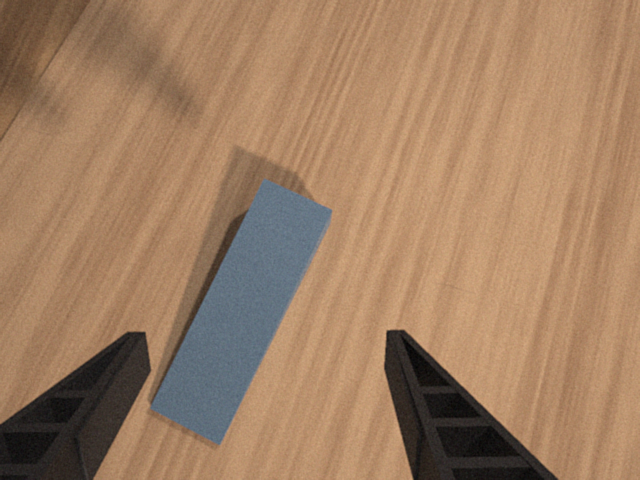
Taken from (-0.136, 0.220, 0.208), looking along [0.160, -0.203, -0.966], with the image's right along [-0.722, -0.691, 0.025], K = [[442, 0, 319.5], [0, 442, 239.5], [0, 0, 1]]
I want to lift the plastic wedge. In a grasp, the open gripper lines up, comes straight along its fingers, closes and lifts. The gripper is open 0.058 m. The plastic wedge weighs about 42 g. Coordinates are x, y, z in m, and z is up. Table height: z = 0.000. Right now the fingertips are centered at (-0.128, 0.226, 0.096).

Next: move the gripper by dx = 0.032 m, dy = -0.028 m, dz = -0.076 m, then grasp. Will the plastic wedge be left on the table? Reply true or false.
true
